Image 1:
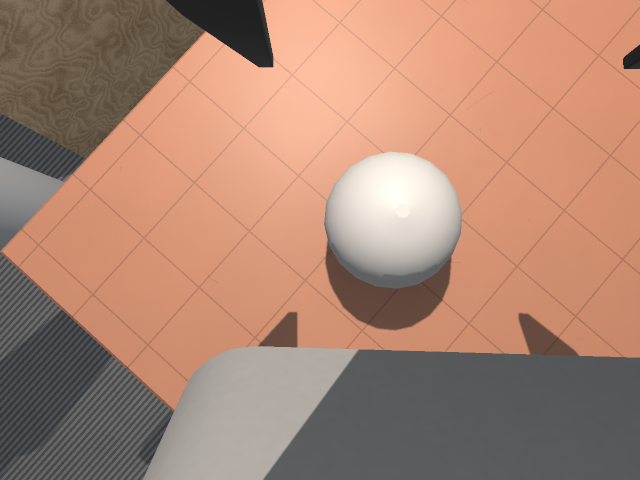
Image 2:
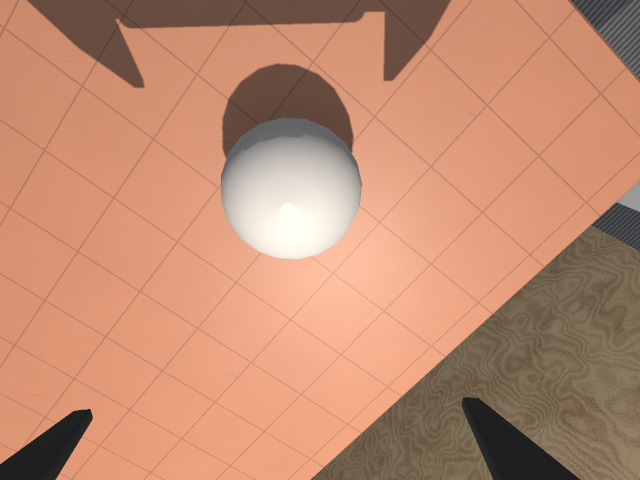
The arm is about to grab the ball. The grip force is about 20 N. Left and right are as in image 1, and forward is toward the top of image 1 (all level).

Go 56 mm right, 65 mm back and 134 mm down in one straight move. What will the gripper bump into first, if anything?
The ball
